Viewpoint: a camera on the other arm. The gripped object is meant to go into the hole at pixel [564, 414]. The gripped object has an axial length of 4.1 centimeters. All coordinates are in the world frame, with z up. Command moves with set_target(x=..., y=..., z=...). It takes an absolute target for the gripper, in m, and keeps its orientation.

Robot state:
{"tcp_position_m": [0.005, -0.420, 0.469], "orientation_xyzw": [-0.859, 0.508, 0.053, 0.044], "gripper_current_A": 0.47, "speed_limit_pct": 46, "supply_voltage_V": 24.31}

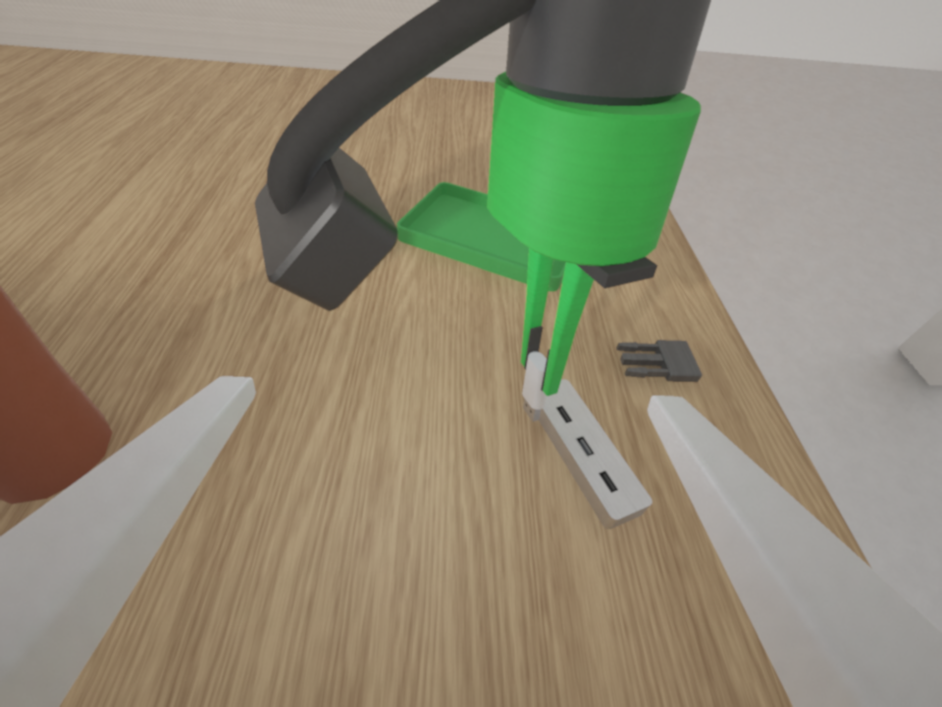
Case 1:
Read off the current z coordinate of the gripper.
0.469 m
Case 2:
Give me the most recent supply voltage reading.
24.31 V
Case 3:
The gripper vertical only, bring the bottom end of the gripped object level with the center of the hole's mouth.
set_target(x=0.005, y=-0.420, z=0.468)
